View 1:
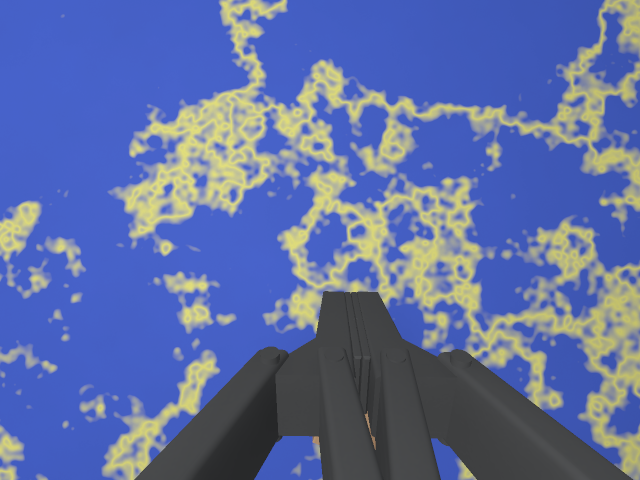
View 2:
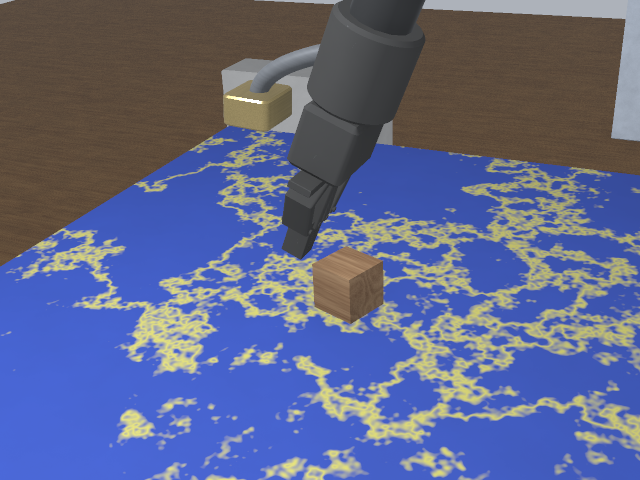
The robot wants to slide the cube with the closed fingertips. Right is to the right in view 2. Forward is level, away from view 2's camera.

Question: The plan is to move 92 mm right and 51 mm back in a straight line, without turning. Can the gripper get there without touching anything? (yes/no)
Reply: yes
